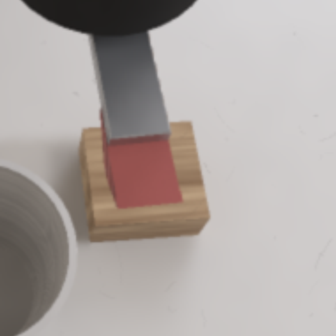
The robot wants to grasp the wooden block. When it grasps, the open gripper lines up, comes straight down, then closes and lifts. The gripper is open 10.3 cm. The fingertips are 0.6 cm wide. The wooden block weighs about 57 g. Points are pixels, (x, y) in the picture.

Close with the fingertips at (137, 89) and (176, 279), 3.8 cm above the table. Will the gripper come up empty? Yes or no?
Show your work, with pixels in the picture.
Way in: clear.
Between the pads: nothing. They close 0.9 cm short of it.
Answer: Yes
